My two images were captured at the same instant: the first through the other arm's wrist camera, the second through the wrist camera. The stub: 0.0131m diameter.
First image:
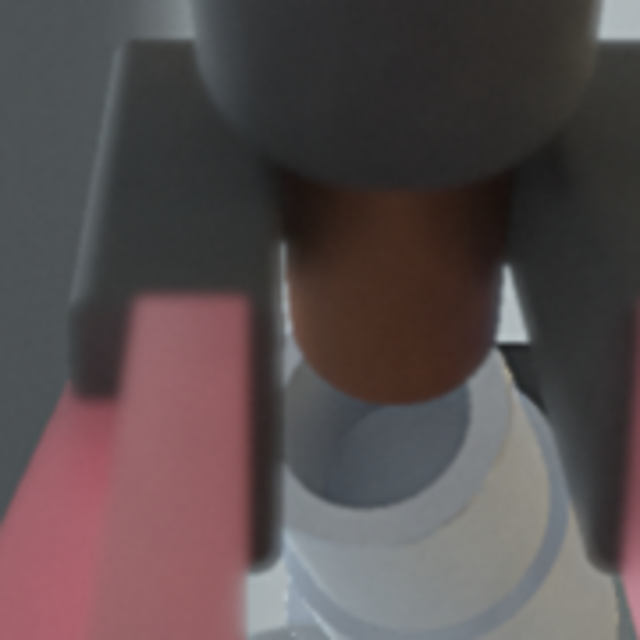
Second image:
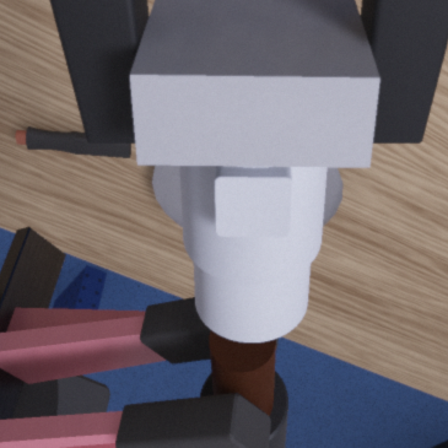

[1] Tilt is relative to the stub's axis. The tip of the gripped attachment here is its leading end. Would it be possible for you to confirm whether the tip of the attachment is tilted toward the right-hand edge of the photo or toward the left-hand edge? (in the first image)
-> It is tilted toward the left-hand edge.
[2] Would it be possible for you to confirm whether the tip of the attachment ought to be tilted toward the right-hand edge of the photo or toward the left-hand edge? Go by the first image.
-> It ought to be tilted toward the right-hand edge.
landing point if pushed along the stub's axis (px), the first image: [369, 280]
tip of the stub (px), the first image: [394, 307]
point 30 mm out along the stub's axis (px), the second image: [240, 251]
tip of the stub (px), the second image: [242, 339]
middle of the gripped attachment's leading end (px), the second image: [251, 298]
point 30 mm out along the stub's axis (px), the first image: [394, 508]
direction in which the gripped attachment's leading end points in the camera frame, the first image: [-0.29, -0.64, -0.71]
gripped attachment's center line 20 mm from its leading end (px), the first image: [434, 527]
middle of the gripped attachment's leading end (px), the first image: [372, 412]
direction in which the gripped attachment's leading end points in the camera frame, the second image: [-0.02, 0.87, 0.48]
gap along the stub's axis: 18.0 mm
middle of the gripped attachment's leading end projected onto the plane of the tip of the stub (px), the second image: [251, 347]
